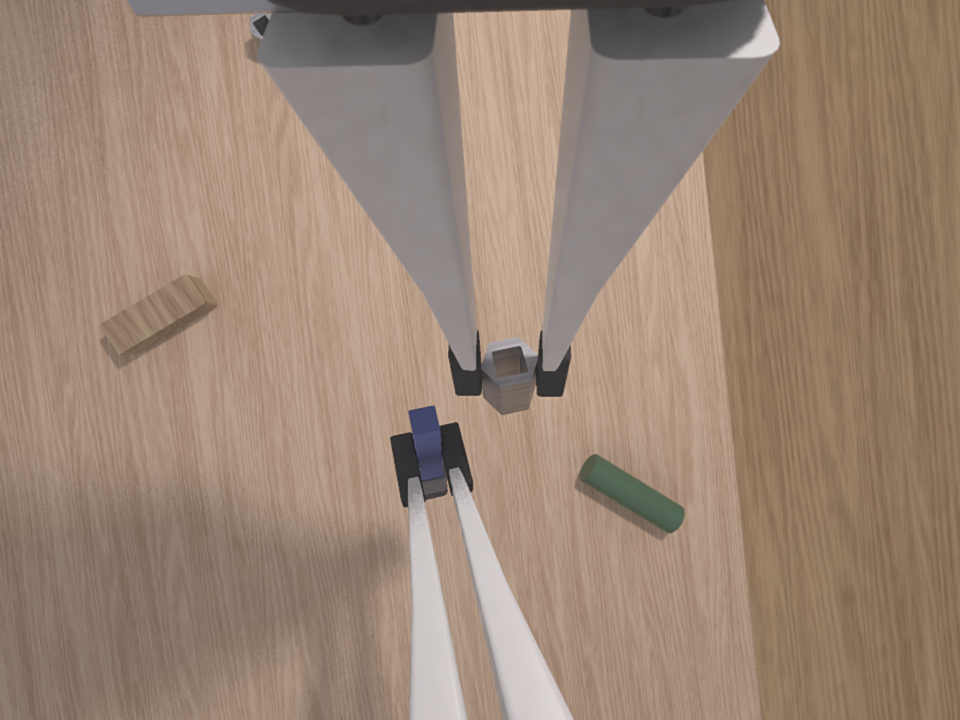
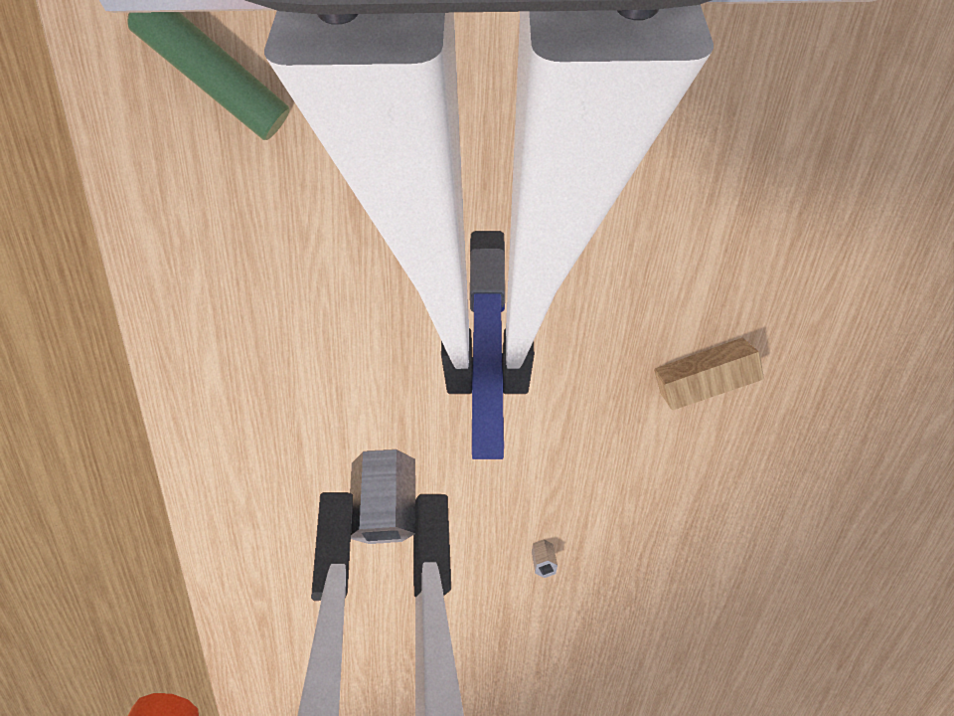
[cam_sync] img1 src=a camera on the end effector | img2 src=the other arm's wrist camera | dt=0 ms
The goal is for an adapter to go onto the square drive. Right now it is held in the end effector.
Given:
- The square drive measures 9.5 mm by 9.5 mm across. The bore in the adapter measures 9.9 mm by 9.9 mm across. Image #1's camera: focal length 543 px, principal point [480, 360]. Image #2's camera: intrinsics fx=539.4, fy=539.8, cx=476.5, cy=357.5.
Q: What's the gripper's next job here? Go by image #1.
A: Swing the adapter's tail end 5.0° right, pivoting on its leading end. Shift the adapter 29.1 mm left and 12.0 mm toward the camera. Then guide it straight on.
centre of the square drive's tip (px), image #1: [424, 420]
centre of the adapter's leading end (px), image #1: [509, 391]
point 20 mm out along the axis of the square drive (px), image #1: [420, 397]
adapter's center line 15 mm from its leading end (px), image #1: [509, 372]
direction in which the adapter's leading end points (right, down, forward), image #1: [0.04, 0.48, 0.88]
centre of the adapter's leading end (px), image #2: [383, 460]
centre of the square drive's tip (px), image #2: [487, 452]
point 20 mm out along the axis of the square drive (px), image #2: [487, 520]
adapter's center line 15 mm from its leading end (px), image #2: [382, 509]
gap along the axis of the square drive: 0.9 mm
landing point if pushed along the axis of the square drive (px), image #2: [383, 457]
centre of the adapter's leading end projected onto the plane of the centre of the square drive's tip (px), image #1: [509, 392]

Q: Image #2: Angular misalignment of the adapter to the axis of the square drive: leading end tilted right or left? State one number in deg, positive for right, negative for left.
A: -4.7

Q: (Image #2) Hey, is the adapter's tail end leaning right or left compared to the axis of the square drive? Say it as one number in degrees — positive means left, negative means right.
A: -4.7
